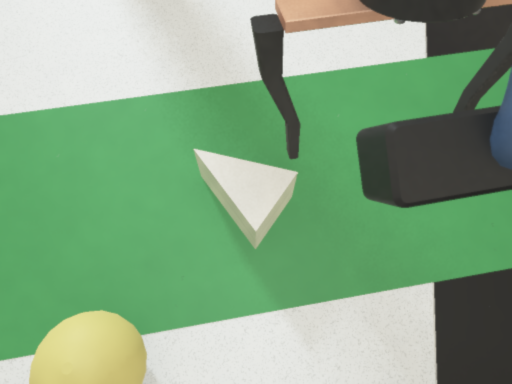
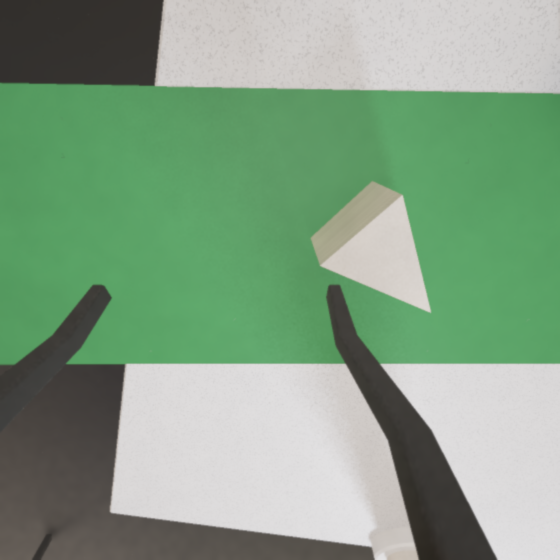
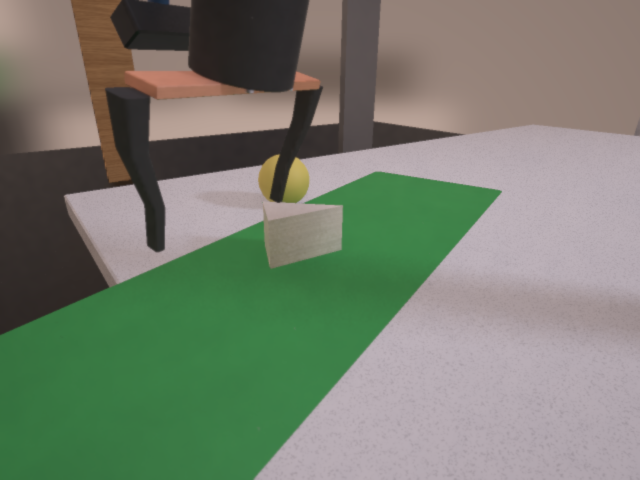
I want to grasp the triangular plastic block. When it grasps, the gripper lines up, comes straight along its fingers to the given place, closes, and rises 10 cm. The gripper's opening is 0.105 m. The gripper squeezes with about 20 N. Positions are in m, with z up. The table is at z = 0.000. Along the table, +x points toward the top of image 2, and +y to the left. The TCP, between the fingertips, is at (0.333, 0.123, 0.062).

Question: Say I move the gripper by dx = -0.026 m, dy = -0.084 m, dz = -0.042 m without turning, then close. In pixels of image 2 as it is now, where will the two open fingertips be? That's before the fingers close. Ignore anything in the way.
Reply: (282, 291) and (437, 291)

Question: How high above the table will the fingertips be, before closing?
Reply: 0.019 m

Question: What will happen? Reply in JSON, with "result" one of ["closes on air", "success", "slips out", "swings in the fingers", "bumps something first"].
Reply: {"result": "success"}
